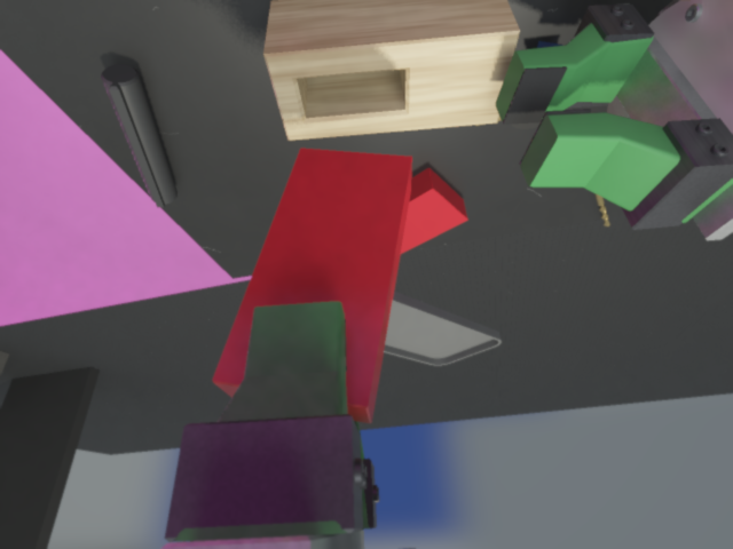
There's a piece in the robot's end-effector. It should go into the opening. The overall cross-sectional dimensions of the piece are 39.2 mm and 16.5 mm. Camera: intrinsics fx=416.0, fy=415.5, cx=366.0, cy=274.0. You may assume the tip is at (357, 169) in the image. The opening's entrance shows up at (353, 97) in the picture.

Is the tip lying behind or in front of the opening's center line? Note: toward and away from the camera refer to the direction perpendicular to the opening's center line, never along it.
behind
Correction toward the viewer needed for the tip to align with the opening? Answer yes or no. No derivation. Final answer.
yes
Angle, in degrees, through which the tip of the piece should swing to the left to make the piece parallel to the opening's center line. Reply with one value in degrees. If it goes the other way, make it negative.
13
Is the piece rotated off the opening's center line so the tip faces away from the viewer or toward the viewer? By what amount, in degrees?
0°
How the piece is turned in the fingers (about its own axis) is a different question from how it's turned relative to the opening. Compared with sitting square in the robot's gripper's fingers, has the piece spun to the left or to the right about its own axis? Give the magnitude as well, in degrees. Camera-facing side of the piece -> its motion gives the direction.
0°
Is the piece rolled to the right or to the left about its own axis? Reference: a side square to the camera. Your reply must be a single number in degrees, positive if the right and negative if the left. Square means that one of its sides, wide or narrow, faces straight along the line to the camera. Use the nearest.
-16
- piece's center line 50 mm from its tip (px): (325, 287)
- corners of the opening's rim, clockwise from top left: (296, 80), (406, 71), (405, 111), (305, 120)
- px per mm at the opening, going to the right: 2.6
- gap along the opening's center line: 30 mm
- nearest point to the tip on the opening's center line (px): (355, 152)
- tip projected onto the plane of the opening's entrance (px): (355, 114)
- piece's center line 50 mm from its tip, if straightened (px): (362, 290)
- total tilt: 13°
